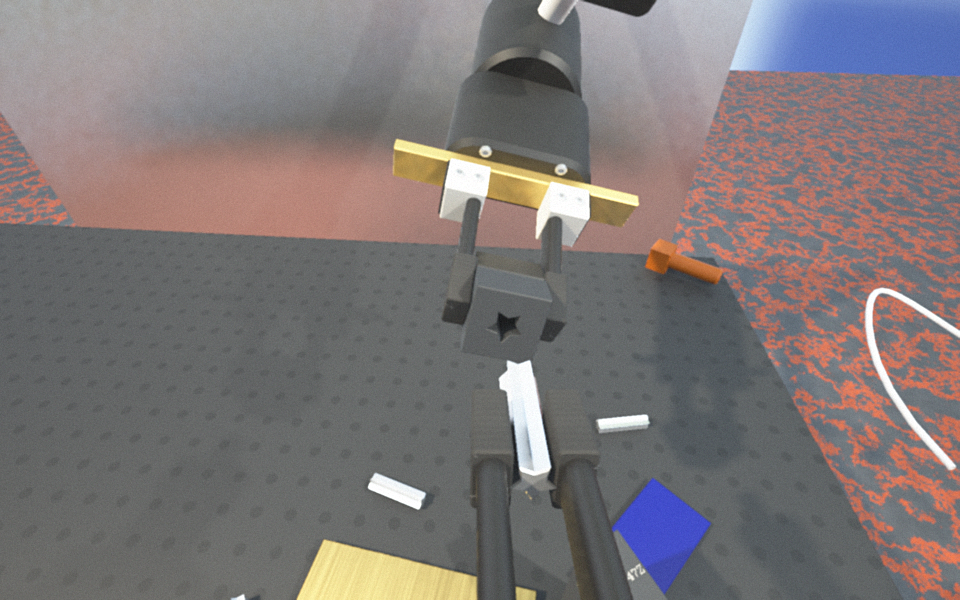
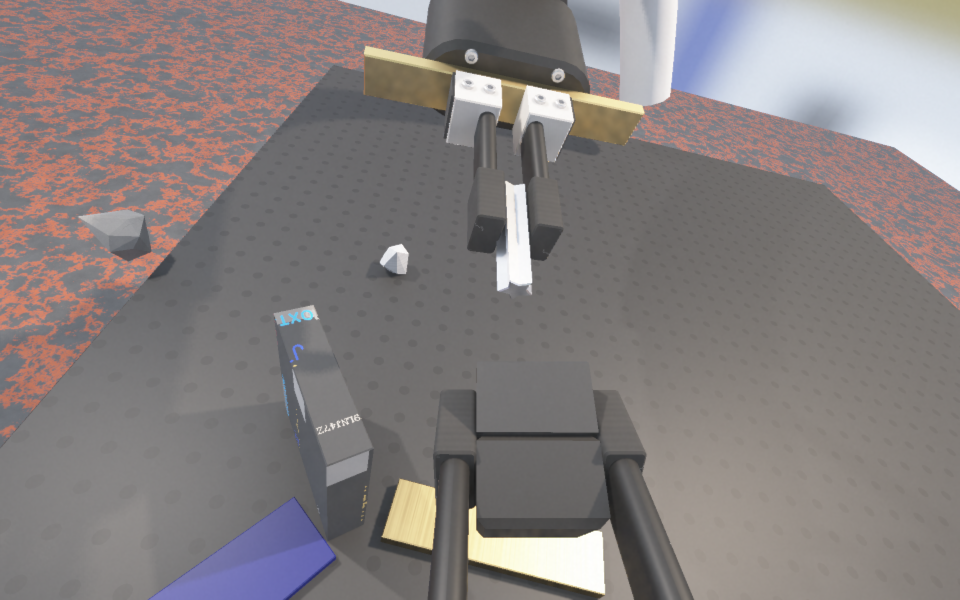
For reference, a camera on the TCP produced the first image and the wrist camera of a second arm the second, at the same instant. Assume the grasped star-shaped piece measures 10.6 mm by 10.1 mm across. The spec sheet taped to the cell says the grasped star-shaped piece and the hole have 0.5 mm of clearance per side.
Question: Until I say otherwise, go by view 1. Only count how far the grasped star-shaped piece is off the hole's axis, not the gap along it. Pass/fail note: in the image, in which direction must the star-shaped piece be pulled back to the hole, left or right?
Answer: Left

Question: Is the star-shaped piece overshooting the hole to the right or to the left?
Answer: right

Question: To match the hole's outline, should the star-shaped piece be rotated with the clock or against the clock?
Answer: with

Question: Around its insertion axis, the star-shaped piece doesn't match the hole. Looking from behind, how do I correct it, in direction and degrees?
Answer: Clockwise by 12°
